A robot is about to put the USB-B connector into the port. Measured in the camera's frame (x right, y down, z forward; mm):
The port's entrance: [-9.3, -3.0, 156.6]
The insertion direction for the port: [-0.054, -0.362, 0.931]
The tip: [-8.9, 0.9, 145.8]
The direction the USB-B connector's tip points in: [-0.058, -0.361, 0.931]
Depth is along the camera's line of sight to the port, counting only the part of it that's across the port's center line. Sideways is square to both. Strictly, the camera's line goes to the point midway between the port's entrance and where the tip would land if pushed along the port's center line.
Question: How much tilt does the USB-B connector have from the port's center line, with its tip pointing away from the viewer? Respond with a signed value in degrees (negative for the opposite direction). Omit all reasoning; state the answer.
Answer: 0

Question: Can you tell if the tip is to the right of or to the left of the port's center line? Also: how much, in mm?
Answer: 0.2 mm left

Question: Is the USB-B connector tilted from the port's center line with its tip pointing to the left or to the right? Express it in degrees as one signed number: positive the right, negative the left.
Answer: 0
